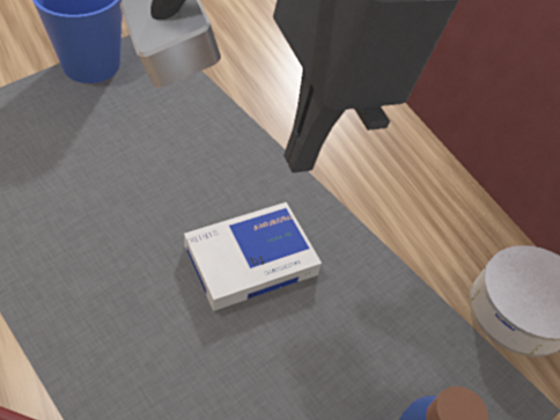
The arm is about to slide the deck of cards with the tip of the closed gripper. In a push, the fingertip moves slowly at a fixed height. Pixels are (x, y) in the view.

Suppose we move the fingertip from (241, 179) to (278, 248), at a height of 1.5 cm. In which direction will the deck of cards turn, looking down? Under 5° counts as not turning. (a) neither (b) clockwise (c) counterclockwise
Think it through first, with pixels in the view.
In the view, it goes mostly down.
The center of mass is at (251, 254).
The push's line passes right of the center of mass.
Pushing down, right of the center of mass, turns it clockwise.
Answer: b
